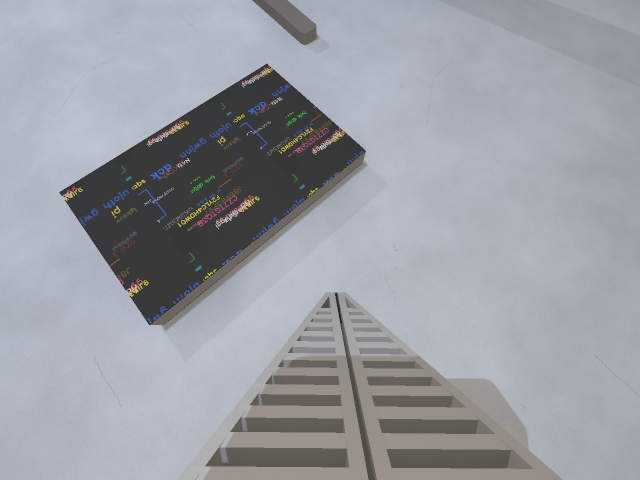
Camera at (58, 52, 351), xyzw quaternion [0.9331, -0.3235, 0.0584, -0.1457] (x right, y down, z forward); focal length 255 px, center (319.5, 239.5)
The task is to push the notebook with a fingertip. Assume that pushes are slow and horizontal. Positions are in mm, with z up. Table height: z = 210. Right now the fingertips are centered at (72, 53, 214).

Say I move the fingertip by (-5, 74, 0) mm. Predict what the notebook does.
It slides along with almost no turn.

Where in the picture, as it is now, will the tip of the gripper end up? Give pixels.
(249, 207)
